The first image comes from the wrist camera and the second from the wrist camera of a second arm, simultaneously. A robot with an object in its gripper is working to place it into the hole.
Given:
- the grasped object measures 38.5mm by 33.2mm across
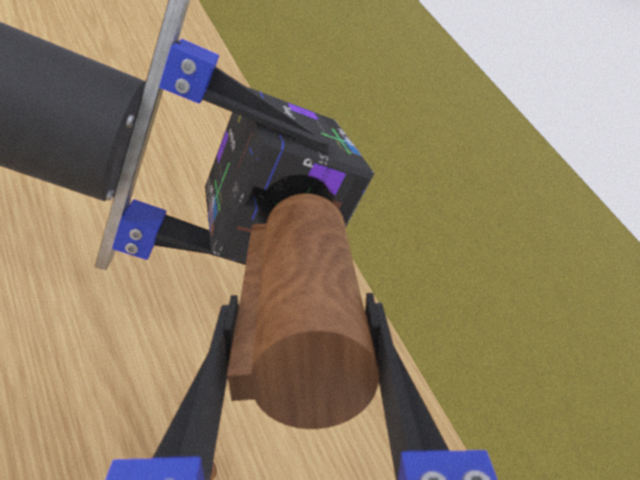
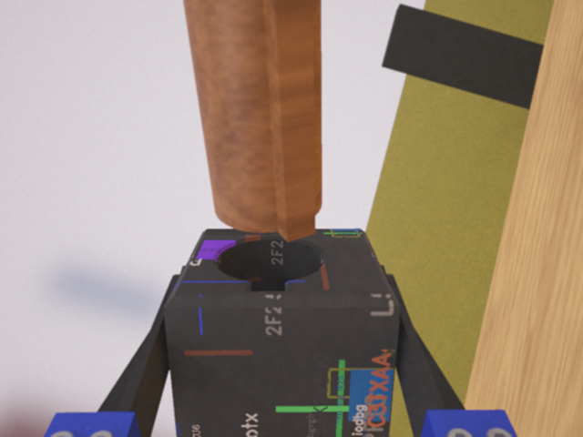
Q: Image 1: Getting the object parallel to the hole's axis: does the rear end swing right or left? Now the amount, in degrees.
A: 8° right
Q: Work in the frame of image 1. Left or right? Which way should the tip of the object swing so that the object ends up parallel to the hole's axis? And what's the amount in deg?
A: 8° left
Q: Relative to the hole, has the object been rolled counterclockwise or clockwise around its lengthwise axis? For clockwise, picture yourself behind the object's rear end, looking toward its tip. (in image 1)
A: counterclockwise
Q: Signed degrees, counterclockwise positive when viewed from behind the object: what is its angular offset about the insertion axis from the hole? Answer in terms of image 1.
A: +26
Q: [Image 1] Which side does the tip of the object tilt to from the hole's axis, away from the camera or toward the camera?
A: away
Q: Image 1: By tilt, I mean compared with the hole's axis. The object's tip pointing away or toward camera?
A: away
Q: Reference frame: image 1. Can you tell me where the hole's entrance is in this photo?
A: [296, 209]
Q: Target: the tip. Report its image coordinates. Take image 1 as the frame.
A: [305, 230]
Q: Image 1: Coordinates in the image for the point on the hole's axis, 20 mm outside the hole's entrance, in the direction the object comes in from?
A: [306, 234]
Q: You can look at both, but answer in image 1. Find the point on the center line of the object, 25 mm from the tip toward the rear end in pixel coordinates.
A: [307, 259]
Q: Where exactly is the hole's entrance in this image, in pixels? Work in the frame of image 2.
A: [270, 256]
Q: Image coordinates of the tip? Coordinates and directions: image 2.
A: [268, 202]
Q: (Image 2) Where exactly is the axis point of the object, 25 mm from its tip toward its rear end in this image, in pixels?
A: [262, 125]
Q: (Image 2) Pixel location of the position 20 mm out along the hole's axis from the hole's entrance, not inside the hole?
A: [269, 196]
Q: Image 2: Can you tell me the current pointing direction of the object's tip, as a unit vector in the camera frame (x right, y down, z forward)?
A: [0.04, 0.86, 0.52]
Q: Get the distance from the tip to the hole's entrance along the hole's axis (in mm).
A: 18.0
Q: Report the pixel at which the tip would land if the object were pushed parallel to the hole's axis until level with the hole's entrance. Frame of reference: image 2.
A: [269, 256]
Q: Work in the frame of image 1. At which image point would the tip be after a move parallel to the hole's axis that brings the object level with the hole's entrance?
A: [297, 209]
